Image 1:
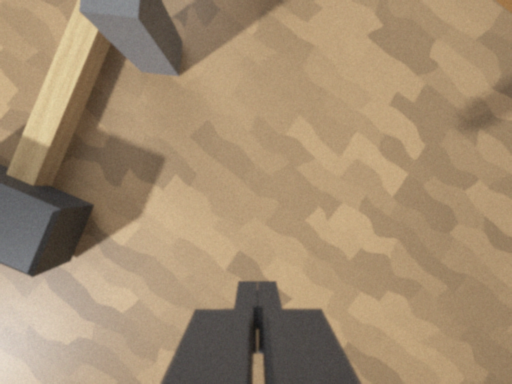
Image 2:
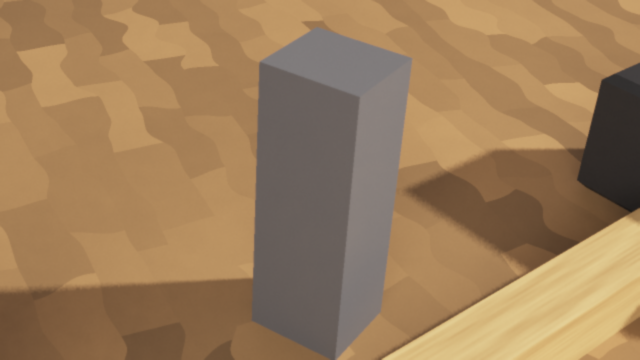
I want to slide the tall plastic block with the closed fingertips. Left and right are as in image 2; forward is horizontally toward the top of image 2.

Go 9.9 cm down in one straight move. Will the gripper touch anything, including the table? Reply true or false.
false
